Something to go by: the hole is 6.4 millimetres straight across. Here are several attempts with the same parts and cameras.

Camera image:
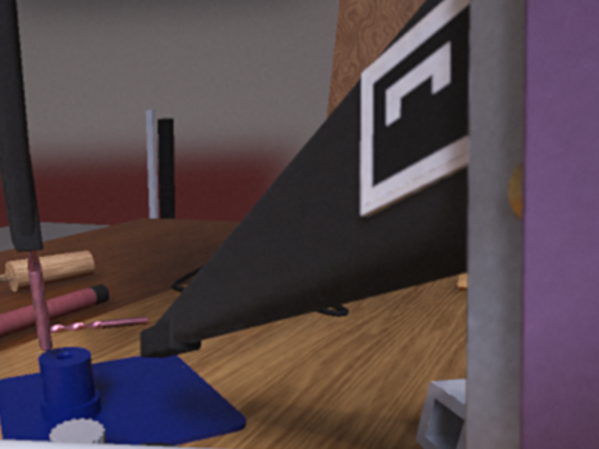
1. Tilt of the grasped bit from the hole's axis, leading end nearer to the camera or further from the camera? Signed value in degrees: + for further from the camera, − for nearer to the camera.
0
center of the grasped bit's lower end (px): [46, 348]

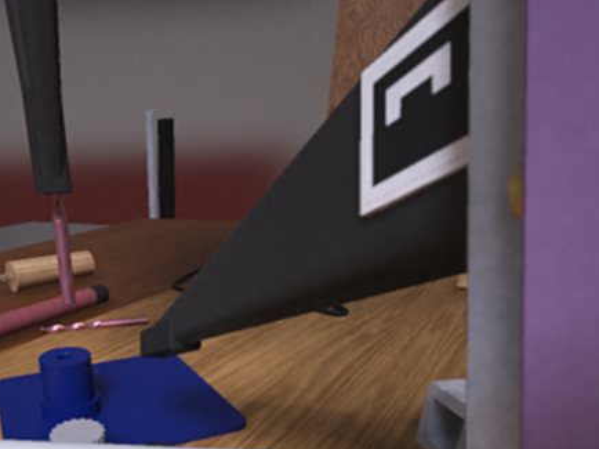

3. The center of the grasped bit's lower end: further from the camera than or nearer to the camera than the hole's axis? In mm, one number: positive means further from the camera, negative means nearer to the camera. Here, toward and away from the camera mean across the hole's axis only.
1

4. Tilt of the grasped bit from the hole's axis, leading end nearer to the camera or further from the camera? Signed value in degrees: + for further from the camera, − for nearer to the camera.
2
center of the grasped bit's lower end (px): [69, 303]

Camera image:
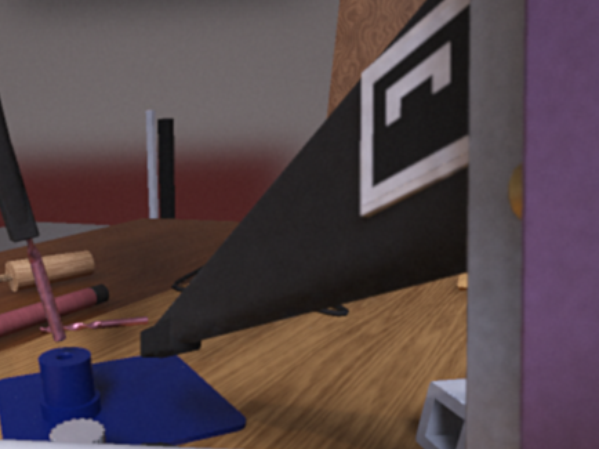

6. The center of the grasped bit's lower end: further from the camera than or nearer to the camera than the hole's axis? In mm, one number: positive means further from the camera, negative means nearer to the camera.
1

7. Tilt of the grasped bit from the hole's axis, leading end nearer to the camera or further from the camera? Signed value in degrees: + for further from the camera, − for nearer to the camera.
-5
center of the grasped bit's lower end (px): [60, 340]

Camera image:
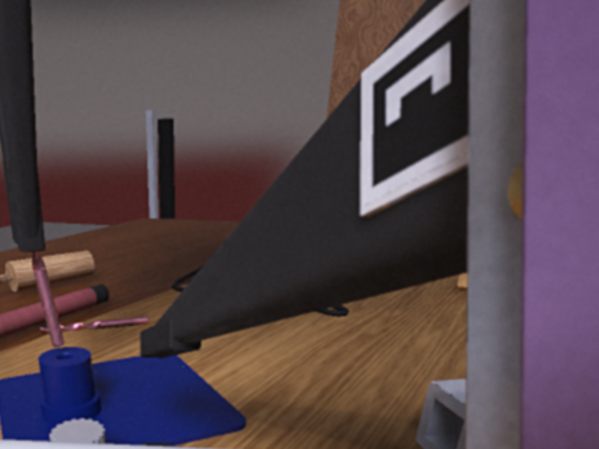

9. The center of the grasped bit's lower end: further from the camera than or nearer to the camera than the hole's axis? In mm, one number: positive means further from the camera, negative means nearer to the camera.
7

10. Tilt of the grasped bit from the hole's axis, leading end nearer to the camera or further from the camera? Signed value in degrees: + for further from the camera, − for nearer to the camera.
-7
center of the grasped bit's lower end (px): [58, 345]

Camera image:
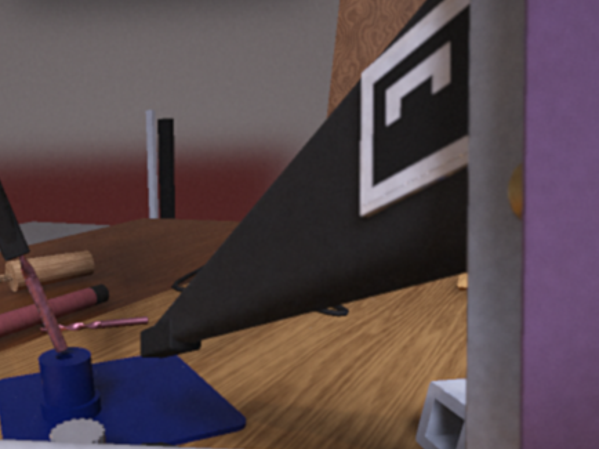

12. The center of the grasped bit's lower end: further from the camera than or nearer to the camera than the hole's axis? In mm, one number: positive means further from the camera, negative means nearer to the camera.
1

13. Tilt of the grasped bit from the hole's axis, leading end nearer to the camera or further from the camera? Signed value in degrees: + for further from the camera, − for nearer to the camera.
-4
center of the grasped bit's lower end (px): [62, 350]

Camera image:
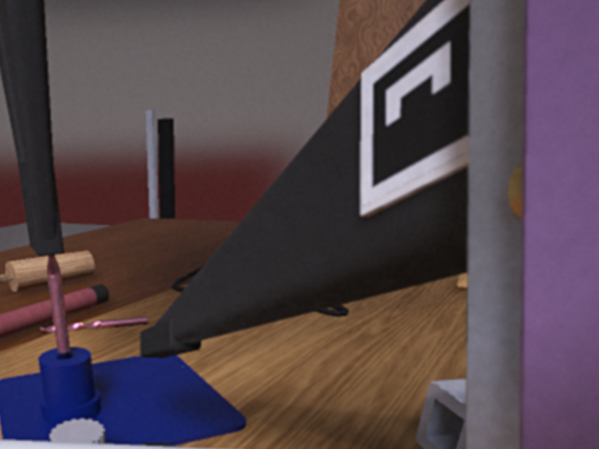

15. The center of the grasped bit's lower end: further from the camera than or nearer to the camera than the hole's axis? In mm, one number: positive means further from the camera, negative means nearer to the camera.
0

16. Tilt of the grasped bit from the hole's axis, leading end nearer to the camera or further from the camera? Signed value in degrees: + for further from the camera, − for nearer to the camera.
0
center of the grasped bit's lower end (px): [64, 351]

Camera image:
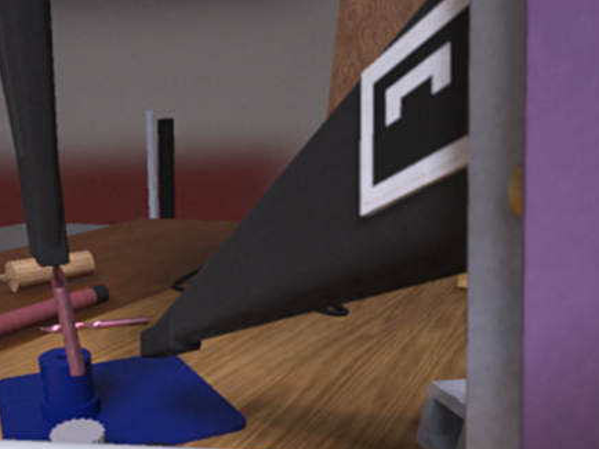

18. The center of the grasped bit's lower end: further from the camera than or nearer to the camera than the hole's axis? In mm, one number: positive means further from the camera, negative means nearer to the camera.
-28

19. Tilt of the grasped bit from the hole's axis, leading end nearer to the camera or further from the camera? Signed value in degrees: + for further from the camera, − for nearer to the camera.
-2
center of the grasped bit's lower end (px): [78, 374]

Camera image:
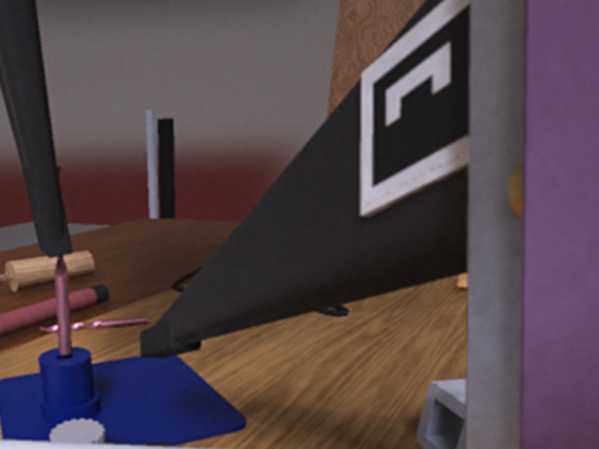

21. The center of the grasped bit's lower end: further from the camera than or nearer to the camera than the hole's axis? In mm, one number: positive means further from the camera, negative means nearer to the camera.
1

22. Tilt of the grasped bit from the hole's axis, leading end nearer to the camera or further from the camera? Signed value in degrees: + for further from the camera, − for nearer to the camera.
-6
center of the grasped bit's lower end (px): [65, 353]
